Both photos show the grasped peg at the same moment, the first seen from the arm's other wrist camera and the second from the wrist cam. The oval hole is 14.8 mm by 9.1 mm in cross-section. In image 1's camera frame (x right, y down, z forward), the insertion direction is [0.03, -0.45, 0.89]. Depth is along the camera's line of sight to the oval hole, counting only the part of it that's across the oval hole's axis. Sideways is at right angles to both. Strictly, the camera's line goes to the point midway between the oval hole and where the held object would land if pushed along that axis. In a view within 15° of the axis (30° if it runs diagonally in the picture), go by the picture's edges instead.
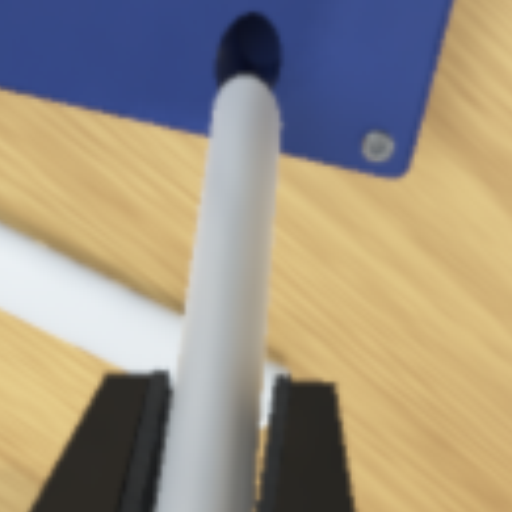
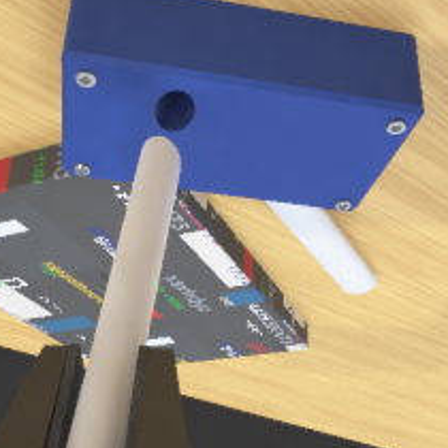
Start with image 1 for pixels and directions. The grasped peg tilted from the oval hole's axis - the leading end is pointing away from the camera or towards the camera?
towards
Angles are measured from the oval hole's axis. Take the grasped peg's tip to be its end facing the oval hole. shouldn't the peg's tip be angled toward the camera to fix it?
no
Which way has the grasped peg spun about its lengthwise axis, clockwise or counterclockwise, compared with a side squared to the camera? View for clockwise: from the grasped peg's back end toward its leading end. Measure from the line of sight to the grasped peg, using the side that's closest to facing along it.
counterclockwise
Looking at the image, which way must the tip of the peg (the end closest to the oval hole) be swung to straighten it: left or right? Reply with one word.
right
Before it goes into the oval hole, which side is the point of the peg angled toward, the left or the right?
It's angled toward the left.
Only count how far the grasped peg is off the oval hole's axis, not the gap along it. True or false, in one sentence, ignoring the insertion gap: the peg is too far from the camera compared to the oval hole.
True, it is too far from the camera.
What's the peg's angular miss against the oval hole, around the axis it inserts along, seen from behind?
11 degrees counterclockwise
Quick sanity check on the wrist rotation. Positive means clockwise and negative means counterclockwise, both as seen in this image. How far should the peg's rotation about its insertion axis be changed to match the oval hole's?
11°
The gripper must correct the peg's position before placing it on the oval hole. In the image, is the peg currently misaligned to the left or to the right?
To the right
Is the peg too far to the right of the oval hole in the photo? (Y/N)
Y
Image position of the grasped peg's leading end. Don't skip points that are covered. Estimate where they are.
[247, 120]
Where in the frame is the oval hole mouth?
[248, 63]
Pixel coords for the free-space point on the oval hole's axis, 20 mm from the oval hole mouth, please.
[227, 110]
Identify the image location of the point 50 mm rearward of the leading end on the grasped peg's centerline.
[217, 398]
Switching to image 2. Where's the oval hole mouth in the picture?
[174, 111]
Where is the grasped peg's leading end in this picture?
[161, 159]
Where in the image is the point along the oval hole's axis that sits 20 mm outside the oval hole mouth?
[169, 184]
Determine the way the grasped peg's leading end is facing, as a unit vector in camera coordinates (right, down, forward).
[0.11, -0.78, 0.62]
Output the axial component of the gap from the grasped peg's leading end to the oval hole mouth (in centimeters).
1.55 cm
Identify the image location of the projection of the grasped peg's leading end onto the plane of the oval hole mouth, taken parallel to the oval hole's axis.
[165, 103]
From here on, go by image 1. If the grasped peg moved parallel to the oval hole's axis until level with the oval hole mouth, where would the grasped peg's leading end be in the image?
[261, 82]
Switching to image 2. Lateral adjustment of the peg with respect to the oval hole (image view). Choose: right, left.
Right
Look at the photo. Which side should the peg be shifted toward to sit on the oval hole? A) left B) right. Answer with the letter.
B
